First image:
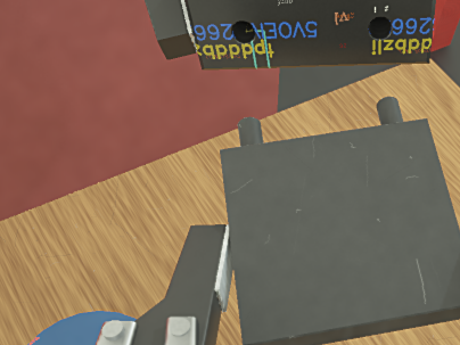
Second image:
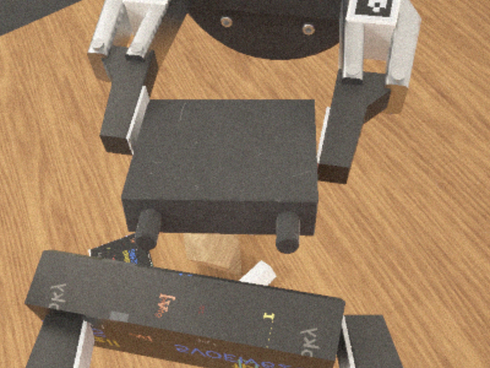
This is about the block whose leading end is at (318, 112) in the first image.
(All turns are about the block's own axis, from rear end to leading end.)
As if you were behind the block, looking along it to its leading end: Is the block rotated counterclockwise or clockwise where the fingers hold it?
clockwise
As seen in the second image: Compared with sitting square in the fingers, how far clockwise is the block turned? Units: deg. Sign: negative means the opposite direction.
-2
